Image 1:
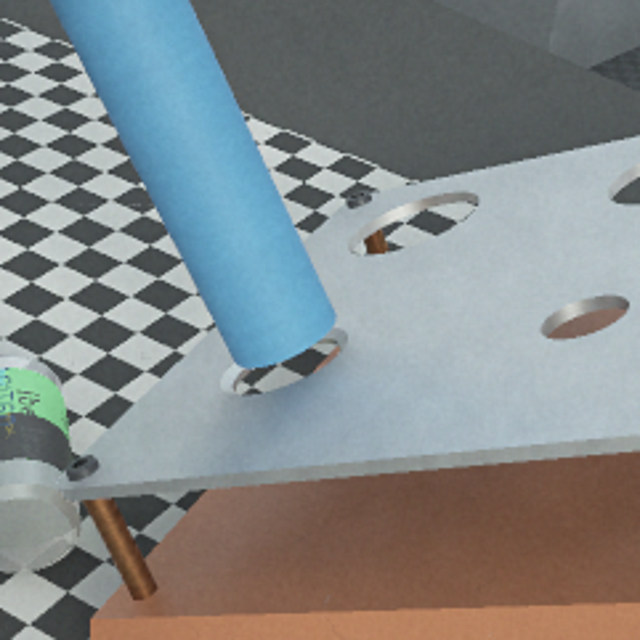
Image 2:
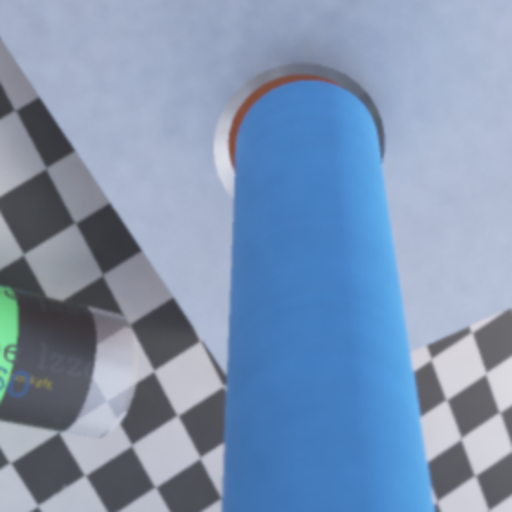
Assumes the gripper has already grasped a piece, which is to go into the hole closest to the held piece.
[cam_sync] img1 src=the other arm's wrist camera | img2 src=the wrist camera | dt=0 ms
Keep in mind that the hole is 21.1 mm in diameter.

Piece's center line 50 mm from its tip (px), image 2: [318, 357]
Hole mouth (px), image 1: [283, 360]
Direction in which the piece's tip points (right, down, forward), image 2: [0.03, -0.68, 0.73]
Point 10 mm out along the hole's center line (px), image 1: [263, 312]

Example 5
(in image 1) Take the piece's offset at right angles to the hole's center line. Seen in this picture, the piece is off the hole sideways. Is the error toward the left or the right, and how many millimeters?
Toward the right, 1.9 mm

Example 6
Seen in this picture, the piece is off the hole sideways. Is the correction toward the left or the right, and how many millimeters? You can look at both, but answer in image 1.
Toward the left, 1.9 mm
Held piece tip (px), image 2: [306, 149]
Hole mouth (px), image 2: [299, 149]
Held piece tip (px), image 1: [285, 337]
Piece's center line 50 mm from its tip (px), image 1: [161, 85]
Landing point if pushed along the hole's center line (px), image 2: [305, 138]

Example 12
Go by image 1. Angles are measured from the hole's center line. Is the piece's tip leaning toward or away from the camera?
It's leaning away from the camera.

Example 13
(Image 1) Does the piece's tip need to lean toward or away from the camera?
It needs to lean toward the camera.
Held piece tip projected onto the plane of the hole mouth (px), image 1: [293, 356]

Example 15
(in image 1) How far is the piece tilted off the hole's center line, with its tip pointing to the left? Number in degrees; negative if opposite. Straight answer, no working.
-3

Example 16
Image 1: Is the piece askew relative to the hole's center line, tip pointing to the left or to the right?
Right
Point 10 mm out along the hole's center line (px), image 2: [300, 178]

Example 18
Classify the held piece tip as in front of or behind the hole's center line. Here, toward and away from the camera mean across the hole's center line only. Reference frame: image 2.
In front
